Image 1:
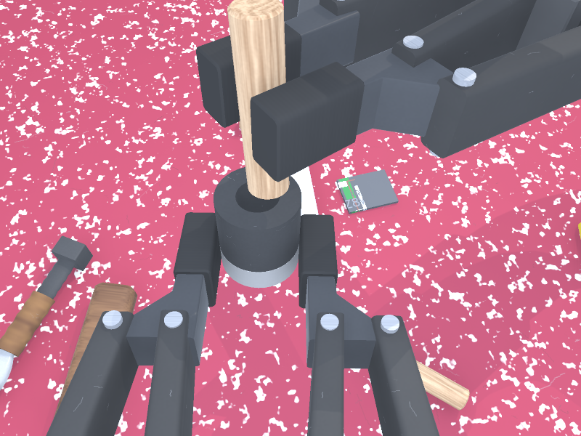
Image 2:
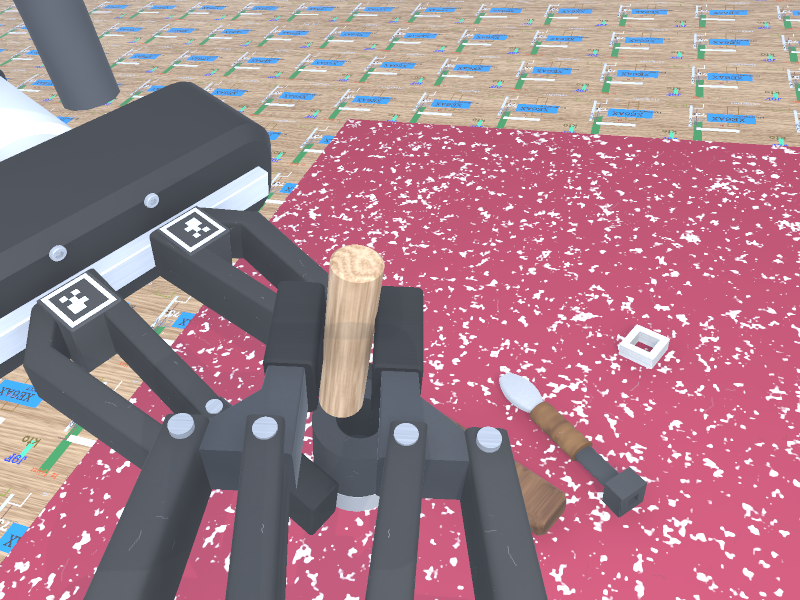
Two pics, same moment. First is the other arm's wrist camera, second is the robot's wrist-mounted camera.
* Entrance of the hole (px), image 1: (257, 195)
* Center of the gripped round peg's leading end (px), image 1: (268, 186)
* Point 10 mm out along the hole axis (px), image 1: (256, 170)
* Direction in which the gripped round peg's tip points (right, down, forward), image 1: [0.02, 0.68, 0.73]
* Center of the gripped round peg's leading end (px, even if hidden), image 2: (341, 400)
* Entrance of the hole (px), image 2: (360, 417)
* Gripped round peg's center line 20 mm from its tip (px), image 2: (346, 350)
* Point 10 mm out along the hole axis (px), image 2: (361, 395)
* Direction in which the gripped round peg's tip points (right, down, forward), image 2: [-0.13, 0.68, 0.72]
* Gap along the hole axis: 8 mm
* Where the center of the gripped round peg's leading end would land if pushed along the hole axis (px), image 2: (340, 417)
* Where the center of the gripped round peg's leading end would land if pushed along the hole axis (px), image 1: (268, 206)

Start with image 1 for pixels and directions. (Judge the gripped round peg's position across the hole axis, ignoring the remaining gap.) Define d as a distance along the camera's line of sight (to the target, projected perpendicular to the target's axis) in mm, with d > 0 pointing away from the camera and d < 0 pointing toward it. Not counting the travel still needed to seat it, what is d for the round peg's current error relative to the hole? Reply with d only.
-4

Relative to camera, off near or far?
Near

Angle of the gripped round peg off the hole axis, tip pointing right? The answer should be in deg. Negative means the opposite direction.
2.2

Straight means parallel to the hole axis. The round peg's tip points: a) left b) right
b

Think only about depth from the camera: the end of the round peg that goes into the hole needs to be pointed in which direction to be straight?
Away from the camera

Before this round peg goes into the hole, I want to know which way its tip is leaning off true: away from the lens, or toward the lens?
Toward the lens
